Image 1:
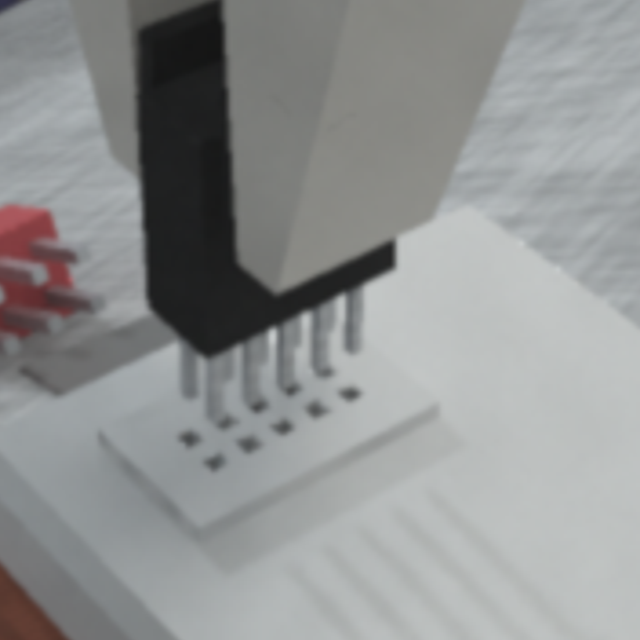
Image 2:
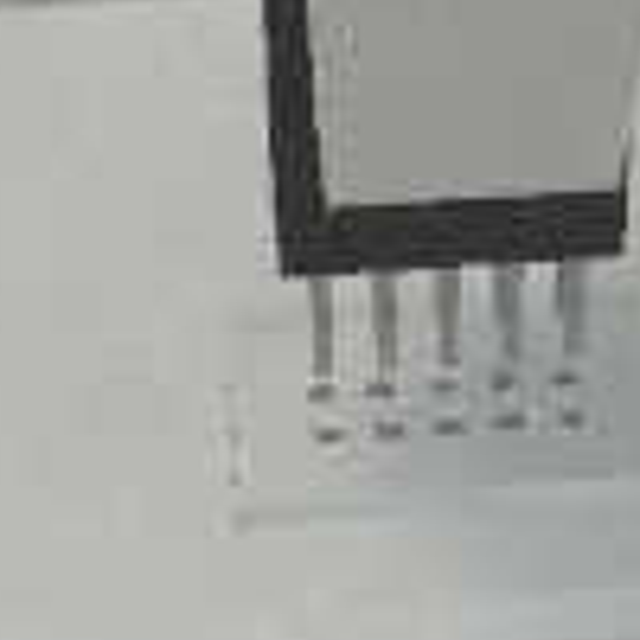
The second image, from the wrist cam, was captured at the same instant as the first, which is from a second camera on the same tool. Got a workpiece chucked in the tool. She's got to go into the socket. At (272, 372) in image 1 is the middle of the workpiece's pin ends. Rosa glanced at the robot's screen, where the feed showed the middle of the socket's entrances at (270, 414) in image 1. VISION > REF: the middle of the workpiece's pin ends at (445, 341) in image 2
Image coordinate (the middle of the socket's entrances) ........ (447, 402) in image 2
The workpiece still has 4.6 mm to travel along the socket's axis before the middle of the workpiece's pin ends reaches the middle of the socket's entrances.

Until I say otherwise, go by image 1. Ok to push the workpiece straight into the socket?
Yes. It's lined up and straight, so slide it straight in.
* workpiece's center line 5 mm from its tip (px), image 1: (272, 324)
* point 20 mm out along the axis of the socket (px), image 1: (271, 218)
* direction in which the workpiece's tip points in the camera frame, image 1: [0.00, 0.72, 0.70]
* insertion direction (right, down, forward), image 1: [0.00, 0.72, 0.70]
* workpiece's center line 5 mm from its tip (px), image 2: (445, 272)
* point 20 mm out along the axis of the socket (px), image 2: (447, 121)
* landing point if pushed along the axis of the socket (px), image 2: (445, 402)
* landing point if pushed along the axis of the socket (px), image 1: (272, 414)
